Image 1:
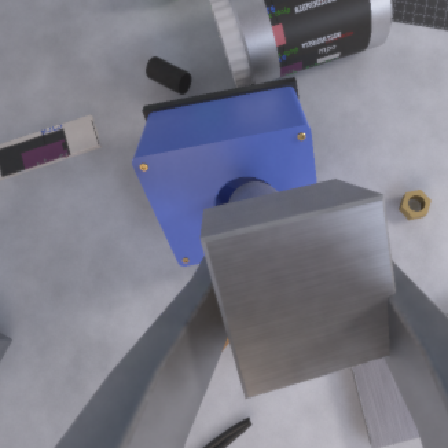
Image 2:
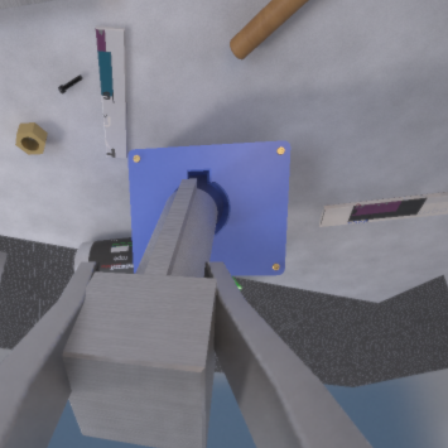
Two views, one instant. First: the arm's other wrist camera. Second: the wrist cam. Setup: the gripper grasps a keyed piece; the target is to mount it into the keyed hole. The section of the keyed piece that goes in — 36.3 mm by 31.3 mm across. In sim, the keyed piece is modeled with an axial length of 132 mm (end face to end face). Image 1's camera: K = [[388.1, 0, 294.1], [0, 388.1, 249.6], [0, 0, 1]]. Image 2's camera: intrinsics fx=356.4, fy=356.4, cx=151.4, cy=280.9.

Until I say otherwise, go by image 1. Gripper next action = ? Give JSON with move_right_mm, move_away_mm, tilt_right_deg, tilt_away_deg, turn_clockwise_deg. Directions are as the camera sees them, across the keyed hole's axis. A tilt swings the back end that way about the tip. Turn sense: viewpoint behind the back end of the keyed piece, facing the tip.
{"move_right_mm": -4.9, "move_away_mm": 1.7, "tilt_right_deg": -4, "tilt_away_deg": 24, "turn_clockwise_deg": -1}
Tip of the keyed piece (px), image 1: (256, 209)
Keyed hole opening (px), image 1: (246, 205)
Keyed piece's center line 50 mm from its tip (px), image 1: (267, 229)
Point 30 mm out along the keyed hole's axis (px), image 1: (249, 237)
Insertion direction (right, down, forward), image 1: [-0.14, -0.65, 0.75]
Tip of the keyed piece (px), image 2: (190, 212)
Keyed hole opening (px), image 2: (199, 210)
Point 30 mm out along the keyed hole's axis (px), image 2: (199, 212)
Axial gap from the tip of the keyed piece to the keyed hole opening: 7.6 mm
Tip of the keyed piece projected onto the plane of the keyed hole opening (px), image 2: (190, 212)
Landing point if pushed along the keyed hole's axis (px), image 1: (255, 201)
